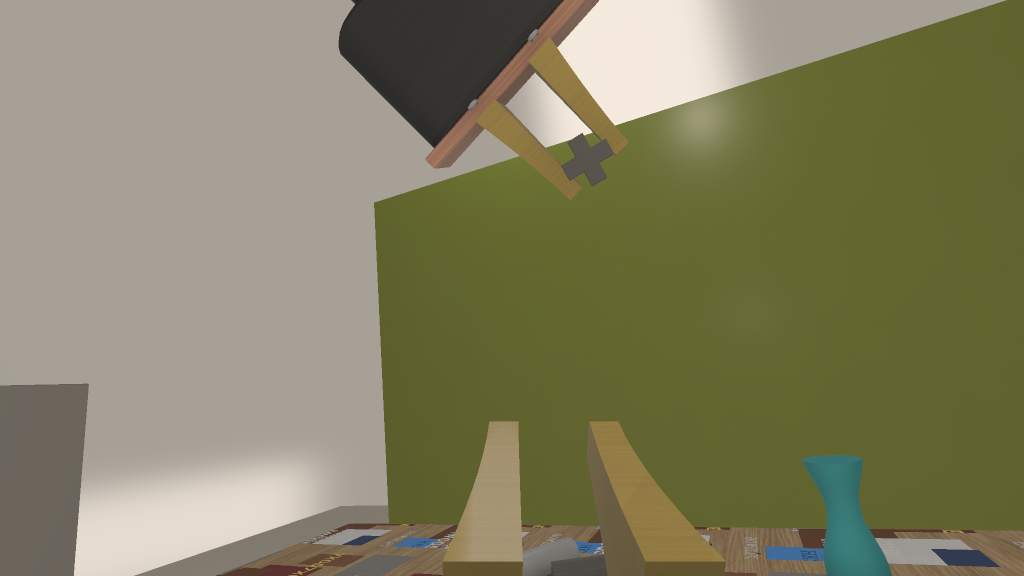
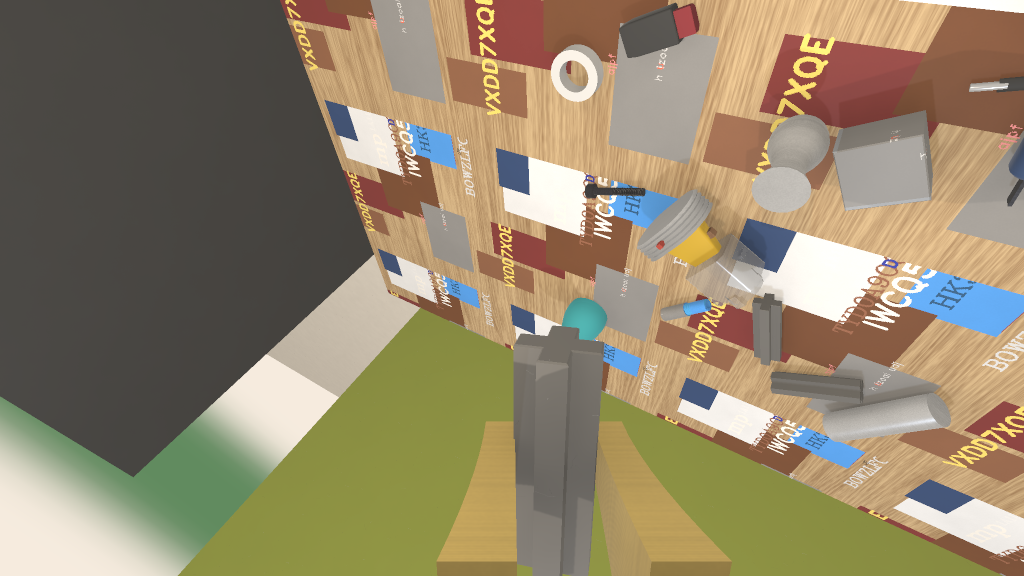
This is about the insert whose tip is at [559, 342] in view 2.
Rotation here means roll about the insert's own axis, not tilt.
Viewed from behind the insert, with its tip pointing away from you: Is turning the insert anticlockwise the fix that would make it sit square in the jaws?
no

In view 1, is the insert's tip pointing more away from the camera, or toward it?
toward
